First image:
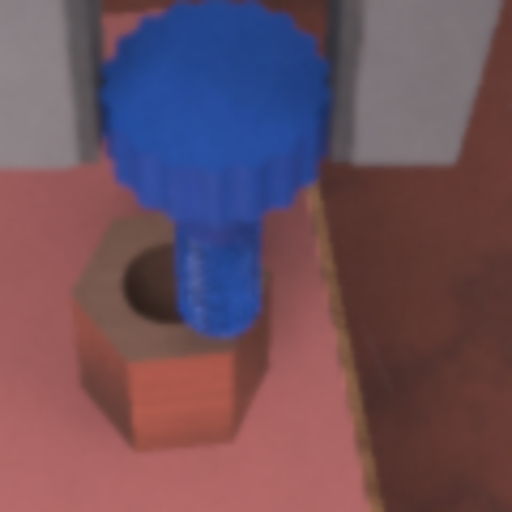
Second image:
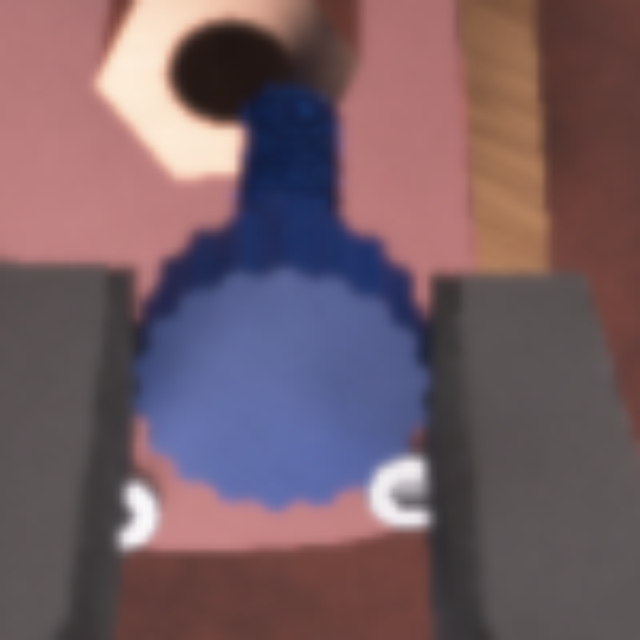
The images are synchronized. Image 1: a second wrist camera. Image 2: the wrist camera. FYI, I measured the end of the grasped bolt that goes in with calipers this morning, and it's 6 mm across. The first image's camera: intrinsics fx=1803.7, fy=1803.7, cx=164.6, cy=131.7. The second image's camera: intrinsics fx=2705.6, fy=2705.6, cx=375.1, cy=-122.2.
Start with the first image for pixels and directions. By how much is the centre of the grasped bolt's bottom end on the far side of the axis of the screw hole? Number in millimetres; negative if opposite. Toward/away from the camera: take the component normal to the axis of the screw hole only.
-2.8

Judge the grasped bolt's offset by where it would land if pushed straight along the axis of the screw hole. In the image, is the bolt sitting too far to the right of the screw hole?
Yes

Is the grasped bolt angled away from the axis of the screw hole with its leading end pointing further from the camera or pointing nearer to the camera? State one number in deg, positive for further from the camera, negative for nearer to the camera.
-0.1
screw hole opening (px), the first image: x=171, y=283
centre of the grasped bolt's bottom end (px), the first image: x=220, y=305
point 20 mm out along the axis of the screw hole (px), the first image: x=163, y=107
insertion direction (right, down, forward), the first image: [0.03, 0.64, 0.77]
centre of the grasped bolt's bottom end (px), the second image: x=291, y=126
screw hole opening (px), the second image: x=229, y=73
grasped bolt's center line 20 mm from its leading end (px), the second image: x=283, y=338
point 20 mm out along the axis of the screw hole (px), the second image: x=216, y=278
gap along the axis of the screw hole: 1.1 mm
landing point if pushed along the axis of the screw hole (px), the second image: x=292, y=116
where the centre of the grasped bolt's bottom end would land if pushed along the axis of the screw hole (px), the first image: x=220, y=313
